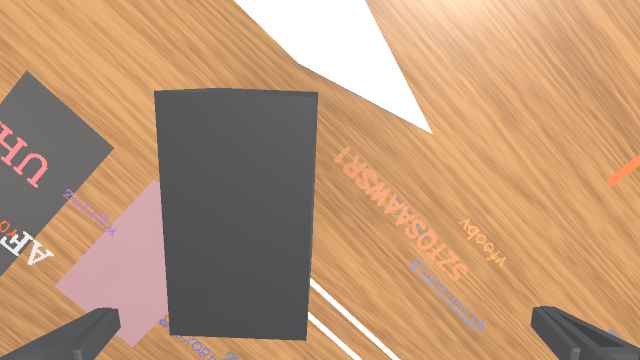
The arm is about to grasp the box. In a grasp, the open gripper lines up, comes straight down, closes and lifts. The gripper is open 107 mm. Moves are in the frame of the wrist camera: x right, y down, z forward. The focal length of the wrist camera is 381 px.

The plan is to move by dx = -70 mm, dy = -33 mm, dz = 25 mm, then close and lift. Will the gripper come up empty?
Yes
